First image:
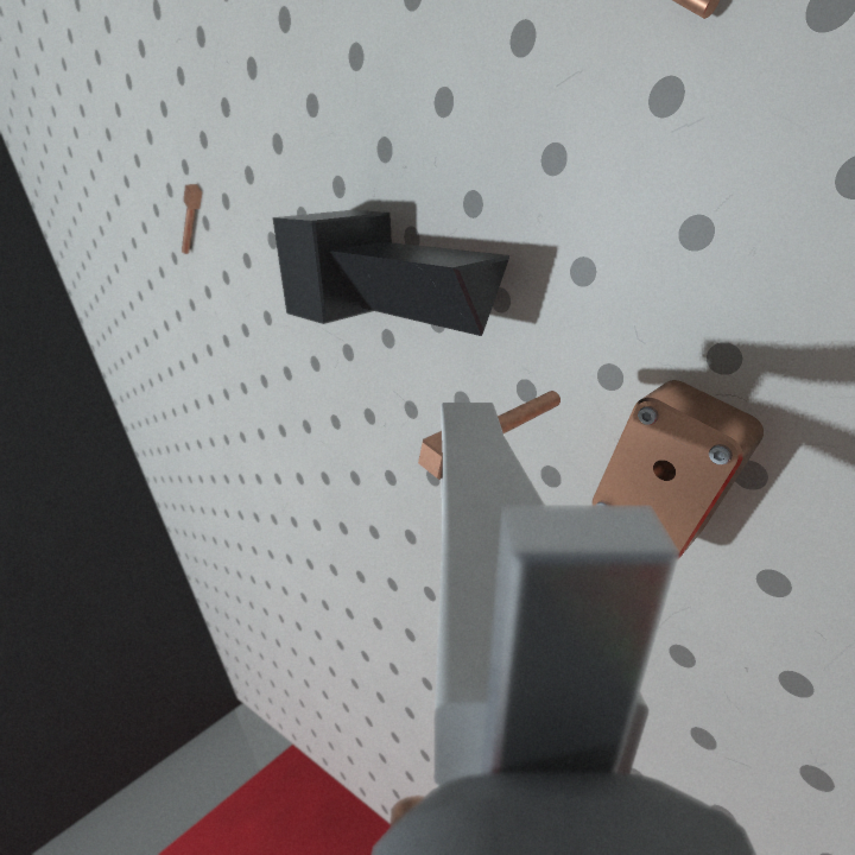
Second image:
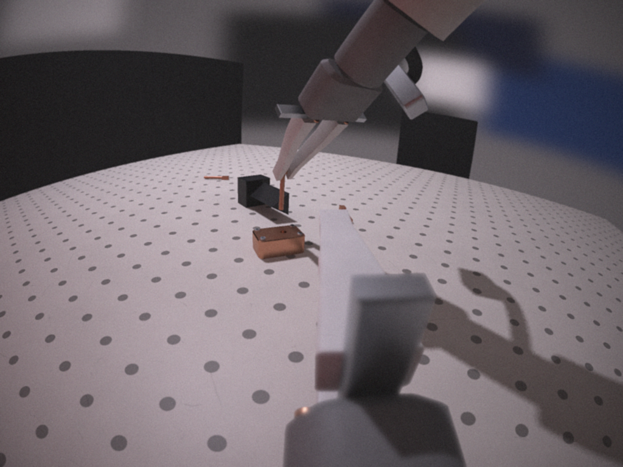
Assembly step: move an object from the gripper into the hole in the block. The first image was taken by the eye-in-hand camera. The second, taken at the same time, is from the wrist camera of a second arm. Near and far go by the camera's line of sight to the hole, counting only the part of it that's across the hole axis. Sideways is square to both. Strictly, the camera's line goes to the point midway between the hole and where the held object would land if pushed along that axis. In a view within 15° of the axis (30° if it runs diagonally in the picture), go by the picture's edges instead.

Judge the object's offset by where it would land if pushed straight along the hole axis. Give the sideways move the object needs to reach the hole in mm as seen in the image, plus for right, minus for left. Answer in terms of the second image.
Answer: +3.2 mm
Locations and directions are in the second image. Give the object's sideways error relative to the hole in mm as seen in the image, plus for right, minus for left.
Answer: -3.2 mm
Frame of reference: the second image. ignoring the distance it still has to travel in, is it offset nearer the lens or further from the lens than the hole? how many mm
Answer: further from the lens, 39.0 mm
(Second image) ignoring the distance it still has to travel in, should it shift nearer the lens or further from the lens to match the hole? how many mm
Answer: nearer the lens, 39.0 mm
